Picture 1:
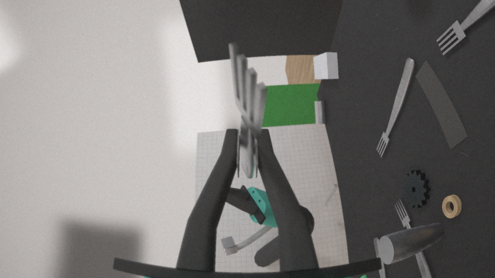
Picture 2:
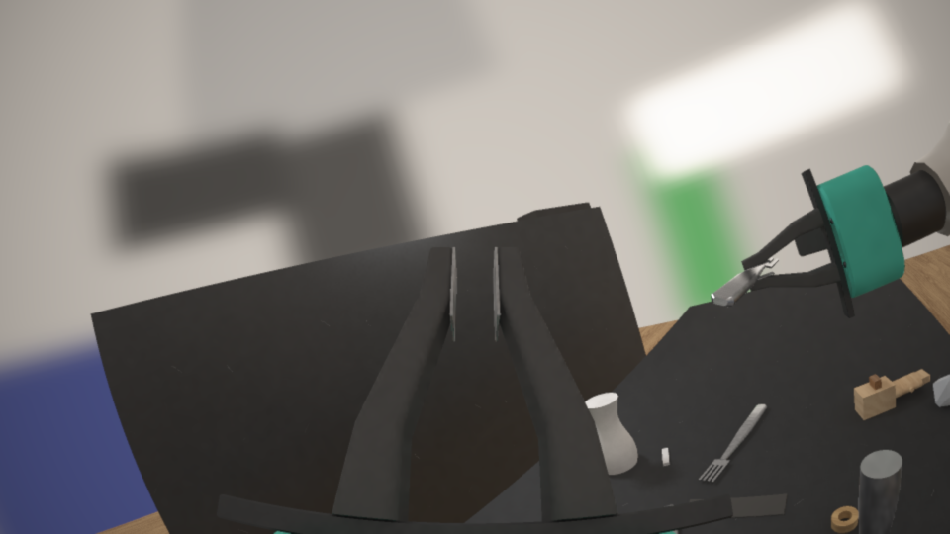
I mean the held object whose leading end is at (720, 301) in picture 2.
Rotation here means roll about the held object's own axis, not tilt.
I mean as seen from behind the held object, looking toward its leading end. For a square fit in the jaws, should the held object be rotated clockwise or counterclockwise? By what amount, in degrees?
Clockwise, 28°
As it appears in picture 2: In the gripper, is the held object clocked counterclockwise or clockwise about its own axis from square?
Clockwise
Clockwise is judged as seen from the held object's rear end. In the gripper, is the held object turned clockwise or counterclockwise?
Counterclockwise
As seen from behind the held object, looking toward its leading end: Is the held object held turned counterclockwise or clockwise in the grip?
Counterclockwise
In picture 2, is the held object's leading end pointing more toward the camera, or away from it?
Toward
